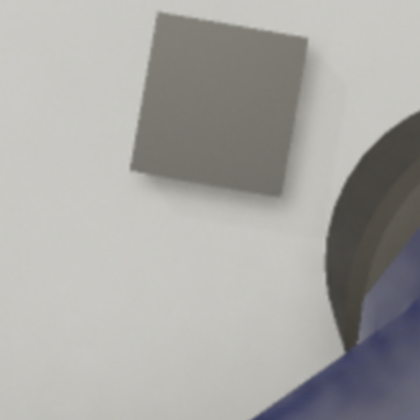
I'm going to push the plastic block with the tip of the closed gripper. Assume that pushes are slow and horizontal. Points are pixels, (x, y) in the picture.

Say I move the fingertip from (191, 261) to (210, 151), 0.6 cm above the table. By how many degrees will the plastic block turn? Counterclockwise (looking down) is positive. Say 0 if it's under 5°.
0
